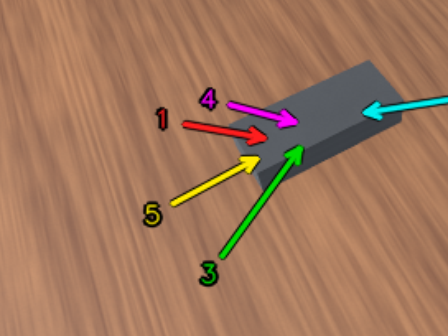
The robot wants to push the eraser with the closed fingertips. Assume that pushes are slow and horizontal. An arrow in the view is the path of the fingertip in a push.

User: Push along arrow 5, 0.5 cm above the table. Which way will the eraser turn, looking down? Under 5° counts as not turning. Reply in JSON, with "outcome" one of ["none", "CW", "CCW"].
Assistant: {"outcome": "none"}

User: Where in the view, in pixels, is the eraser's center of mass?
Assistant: (318, 123)

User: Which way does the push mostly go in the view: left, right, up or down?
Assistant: right

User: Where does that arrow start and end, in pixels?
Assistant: From (173, 203) to (256, 158)
